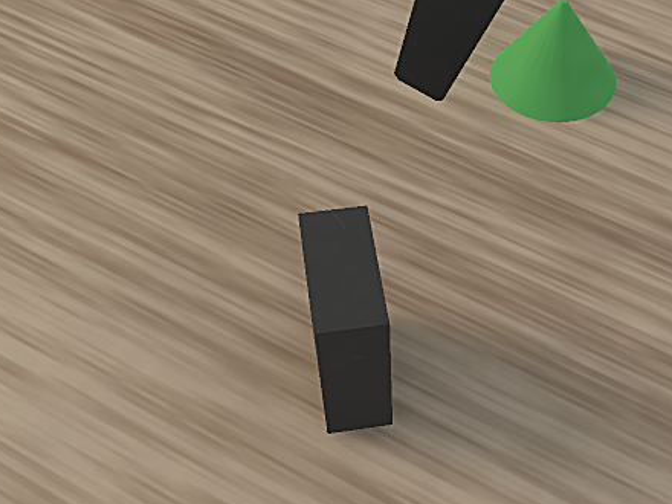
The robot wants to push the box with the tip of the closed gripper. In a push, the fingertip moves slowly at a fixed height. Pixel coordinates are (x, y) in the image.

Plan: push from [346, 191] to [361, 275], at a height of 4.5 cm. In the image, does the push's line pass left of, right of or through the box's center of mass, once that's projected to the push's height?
Right of it

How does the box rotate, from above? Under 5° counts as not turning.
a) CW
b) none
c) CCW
a
